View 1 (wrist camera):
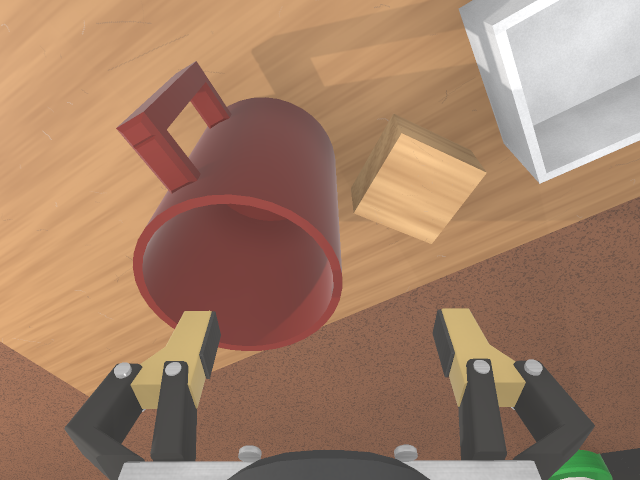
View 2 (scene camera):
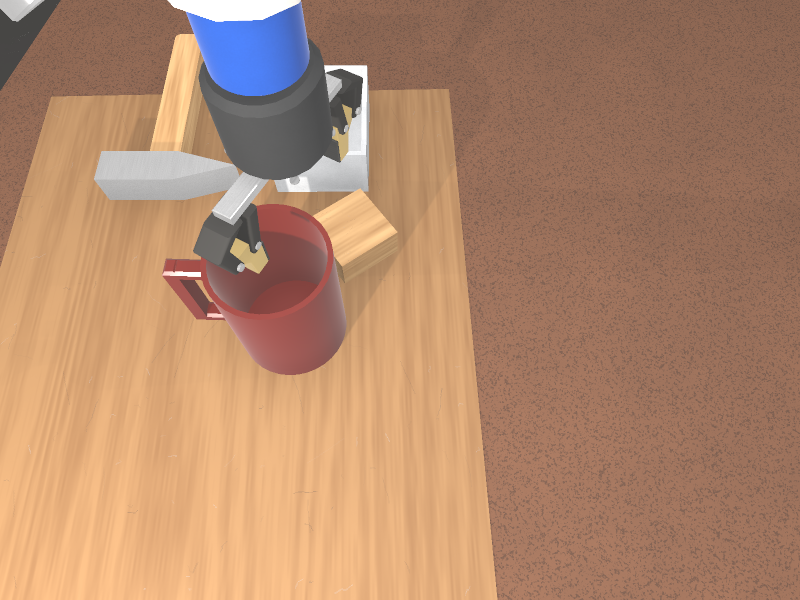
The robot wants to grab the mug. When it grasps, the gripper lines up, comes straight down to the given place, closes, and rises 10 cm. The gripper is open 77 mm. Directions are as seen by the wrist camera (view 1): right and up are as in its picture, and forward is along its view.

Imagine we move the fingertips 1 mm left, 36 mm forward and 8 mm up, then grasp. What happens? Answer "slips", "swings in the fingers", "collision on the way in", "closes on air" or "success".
success
